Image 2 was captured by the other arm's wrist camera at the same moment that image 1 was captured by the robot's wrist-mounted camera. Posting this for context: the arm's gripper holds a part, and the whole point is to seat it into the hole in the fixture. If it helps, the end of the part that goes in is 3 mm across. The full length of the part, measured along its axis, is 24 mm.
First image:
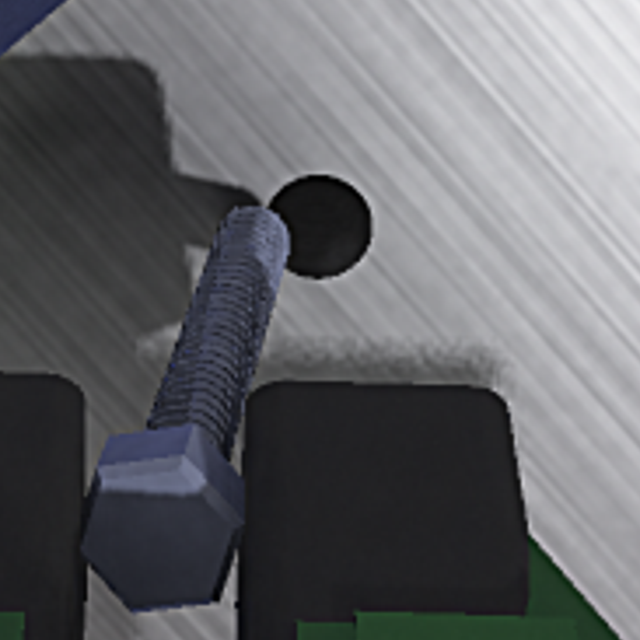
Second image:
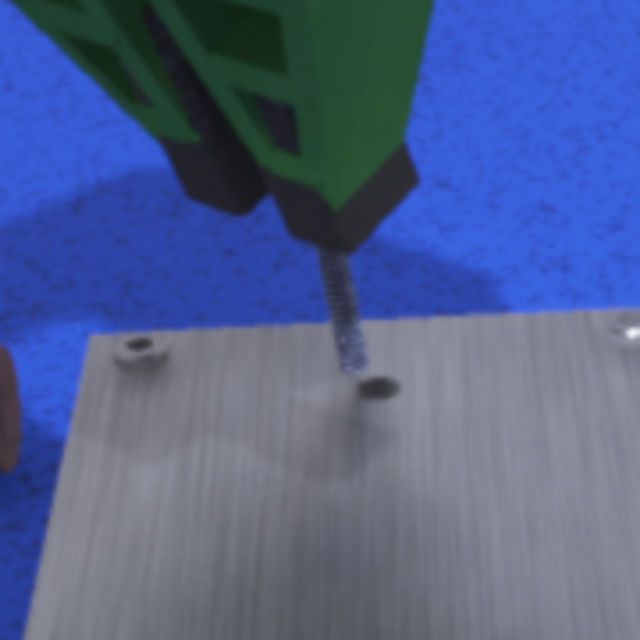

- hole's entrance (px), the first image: (317, 227)
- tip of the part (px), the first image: (253, 239)
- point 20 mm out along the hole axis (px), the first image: (356, 465)
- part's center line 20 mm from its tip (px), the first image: (175, 480)
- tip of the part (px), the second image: (355, 368)
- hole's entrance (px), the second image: (377, 388)
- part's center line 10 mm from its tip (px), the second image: (335, 271)
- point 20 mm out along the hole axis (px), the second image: (363, 197)
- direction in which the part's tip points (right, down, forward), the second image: [0.12, 0.89, 0.45]
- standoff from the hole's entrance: 1.4 mm
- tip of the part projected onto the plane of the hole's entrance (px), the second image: (356, 380)
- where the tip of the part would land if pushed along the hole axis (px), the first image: (252, 226)
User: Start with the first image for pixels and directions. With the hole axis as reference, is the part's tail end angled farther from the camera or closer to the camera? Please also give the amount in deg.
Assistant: closer, 1 degree
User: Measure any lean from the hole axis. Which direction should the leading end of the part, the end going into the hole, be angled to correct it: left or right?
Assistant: left
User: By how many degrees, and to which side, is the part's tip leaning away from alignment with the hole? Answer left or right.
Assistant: 9 degrees, right
